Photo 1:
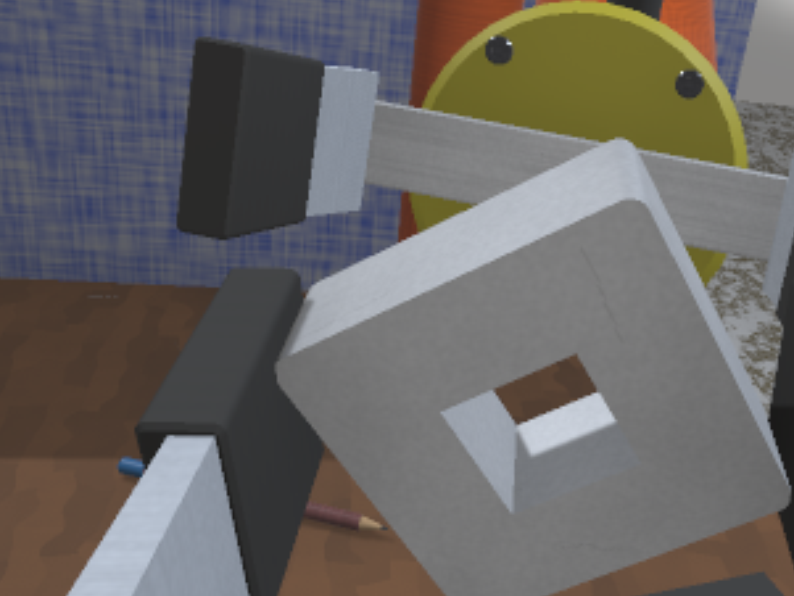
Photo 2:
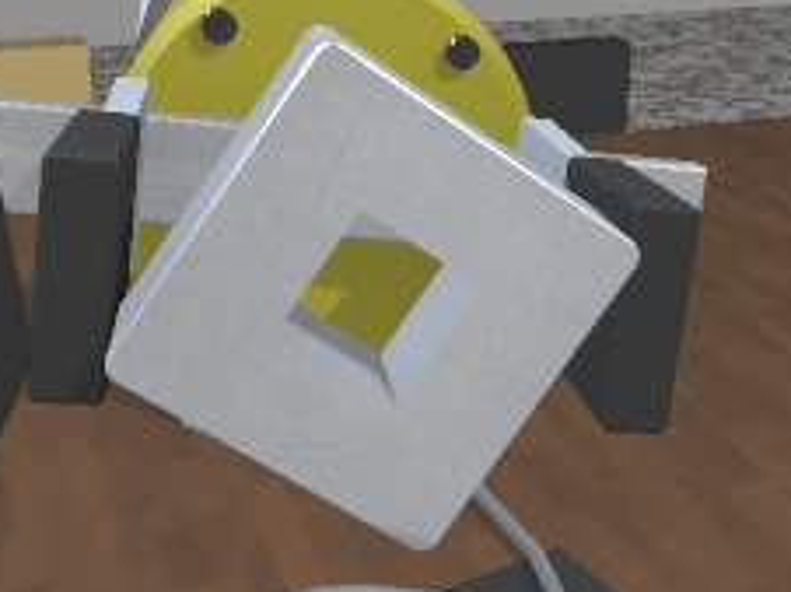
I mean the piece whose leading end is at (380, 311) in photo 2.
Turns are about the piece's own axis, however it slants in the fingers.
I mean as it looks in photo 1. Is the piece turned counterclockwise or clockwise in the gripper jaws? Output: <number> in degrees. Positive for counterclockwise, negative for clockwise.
+28
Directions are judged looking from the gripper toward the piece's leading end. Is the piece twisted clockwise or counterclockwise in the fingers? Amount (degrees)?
Counterclockwise, 28°
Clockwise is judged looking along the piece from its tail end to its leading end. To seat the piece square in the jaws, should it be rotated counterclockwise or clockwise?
Clockwise
